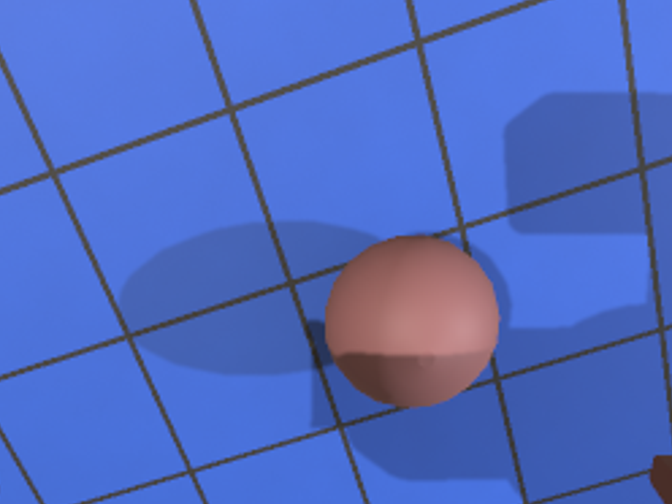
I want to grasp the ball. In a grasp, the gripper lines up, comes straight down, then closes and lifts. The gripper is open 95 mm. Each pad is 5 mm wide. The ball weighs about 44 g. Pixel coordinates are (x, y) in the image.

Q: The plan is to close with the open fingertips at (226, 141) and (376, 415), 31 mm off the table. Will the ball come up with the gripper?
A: No.
